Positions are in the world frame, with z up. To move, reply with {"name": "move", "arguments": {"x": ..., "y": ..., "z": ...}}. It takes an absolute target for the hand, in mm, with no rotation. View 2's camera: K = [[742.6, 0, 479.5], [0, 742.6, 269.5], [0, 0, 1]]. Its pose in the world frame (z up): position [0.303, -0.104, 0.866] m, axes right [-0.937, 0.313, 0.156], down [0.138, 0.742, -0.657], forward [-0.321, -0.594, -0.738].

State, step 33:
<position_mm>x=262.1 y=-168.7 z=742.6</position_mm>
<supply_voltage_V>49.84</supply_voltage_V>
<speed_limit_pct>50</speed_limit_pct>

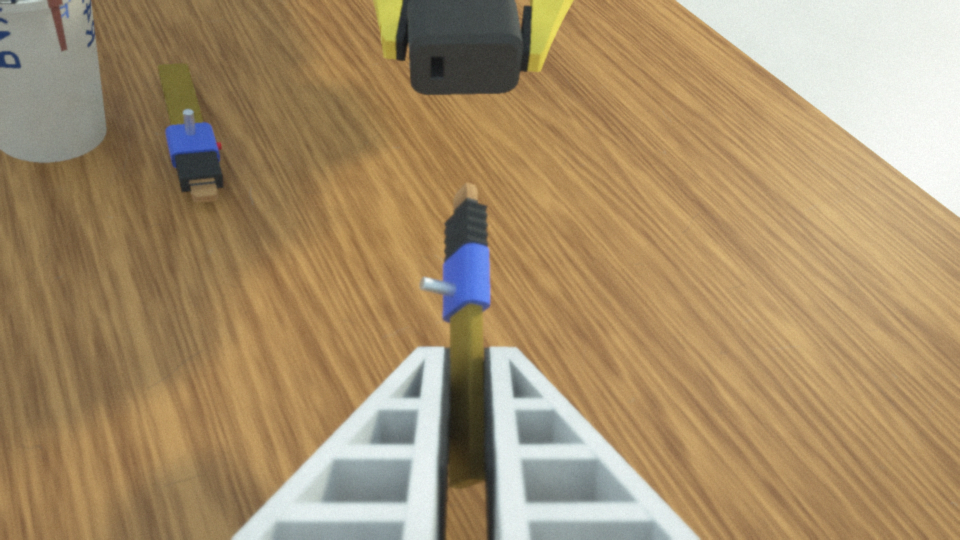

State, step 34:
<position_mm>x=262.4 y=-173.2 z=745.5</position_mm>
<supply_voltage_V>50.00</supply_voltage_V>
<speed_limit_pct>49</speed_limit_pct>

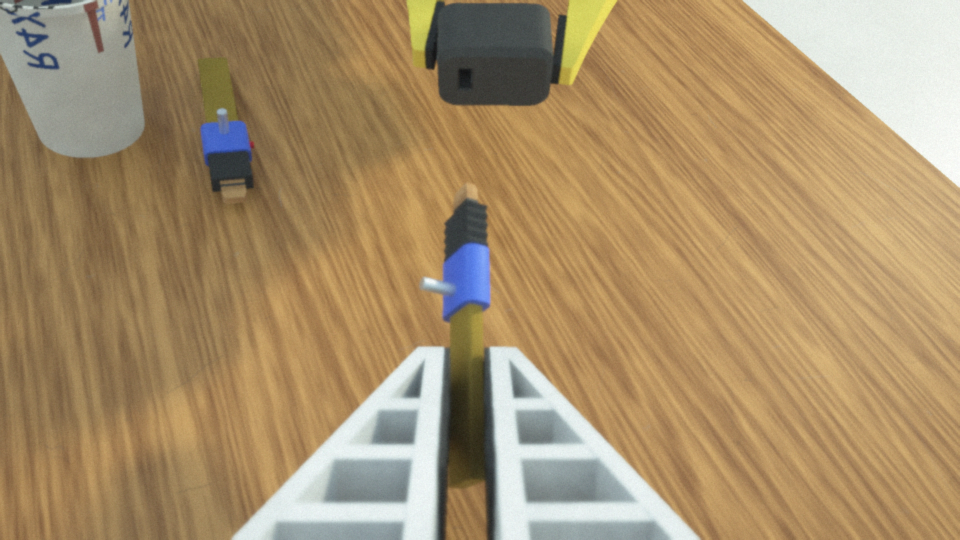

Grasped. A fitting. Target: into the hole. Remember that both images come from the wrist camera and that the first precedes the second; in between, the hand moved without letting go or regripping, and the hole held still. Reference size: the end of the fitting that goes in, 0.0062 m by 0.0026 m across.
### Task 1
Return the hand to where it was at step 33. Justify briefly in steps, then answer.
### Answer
Now at x=262.4 y=-173.2 z=745.5
Move by x=-0.3 y=4.5 z=-2.9
x: 262.4 - 0.3 = 262.1
y: -173.2 + 4.5 = -168.7
z: 745.5 - 2.9 = 742.6
So: {"name": "move", "arguments": {"x": 262.1, "y": -168.7, "z": 742.6}}
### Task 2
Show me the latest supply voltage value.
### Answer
50.00 V
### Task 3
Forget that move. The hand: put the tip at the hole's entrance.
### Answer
{"name": "move", "arguments": {"x": 254.7, "y": -201.0, "z": 753.8}}
